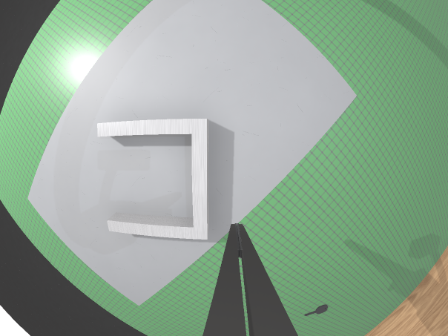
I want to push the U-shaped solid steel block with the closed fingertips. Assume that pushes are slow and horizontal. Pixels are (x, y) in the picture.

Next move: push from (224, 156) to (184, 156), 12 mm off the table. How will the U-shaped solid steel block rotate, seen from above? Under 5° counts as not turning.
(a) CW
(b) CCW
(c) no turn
b
